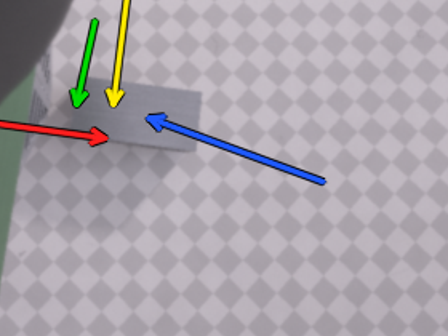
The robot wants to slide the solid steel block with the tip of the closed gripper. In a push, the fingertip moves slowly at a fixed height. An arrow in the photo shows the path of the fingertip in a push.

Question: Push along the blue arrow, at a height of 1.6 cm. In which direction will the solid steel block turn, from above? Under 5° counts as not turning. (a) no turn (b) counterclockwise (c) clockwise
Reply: a

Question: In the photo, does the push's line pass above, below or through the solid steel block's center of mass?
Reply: Through it

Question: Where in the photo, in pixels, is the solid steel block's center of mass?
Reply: [134, 115]

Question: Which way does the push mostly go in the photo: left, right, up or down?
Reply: left

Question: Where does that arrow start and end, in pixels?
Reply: From [322, 181] to [149, 118]
